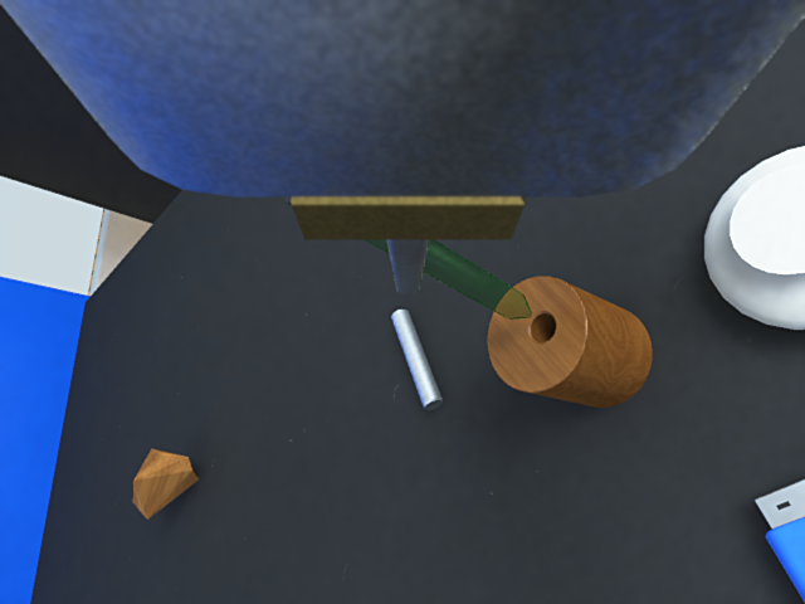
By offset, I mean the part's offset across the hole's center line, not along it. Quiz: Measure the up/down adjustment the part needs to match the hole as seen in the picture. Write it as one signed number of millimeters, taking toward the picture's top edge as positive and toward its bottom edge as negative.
-2.4 mm
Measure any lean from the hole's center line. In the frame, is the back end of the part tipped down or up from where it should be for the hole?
up
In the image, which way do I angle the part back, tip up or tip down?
Tip up
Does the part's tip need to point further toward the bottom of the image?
No
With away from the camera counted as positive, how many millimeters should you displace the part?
-1.1 mm
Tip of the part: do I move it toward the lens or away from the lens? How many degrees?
Away from the lens, 3°
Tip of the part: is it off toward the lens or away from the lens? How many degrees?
Toward the lens, 3°
